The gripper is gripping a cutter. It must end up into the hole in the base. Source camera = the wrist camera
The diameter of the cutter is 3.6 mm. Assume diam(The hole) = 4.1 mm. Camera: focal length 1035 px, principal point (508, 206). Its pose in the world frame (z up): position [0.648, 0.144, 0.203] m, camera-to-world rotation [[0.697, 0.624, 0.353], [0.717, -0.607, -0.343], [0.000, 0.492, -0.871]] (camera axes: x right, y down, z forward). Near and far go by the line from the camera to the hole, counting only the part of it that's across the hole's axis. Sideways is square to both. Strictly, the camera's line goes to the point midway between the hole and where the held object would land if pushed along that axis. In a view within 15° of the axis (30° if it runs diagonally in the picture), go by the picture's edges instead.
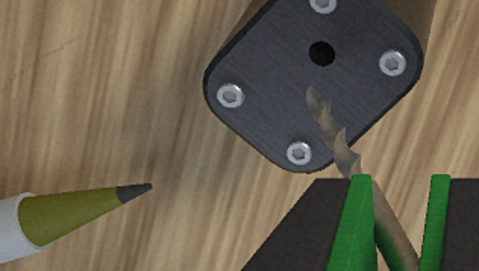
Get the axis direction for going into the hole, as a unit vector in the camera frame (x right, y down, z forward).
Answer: [0.00, -0.49, 0.87]
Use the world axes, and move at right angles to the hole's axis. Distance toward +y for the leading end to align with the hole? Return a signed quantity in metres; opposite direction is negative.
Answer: 0.0022
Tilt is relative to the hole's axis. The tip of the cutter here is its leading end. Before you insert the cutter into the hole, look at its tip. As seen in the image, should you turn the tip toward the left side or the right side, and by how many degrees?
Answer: The right side, 19 degrees
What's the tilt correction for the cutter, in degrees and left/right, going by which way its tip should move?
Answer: 19° right
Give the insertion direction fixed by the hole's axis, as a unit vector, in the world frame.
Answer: [0.00, 0.00, -1.00]
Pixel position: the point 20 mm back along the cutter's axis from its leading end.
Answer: (345, 154)
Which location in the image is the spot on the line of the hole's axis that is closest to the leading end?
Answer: (312, 76)
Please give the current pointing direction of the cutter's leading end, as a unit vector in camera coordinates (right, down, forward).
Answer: [-0.36, -0.47, 0.81]
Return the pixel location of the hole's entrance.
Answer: (322, 53)
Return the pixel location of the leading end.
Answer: (314, 96)
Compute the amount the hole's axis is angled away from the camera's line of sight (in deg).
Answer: 23
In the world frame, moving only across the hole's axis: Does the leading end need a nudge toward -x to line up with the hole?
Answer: Yes
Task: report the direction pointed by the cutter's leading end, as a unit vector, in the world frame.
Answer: [-0.26, -0.25, -0.93]
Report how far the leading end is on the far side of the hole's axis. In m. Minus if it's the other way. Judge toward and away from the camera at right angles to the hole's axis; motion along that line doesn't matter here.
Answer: 0.0029
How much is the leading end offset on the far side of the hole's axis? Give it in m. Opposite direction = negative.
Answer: 0.0029
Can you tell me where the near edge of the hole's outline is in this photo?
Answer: (326, 42)
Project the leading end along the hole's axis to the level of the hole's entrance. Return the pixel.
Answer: (323, 73)
